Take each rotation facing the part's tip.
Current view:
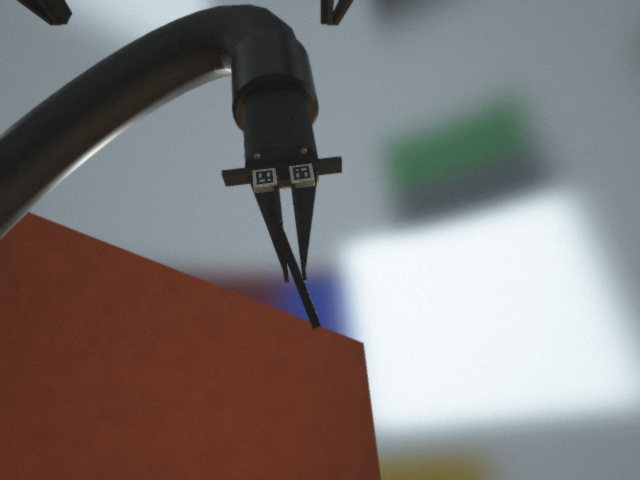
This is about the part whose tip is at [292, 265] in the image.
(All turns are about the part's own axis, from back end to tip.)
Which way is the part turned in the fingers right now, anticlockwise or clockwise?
Anticlockwise

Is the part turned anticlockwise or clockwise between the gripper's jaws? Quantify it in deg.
Anticlockwise, 14°
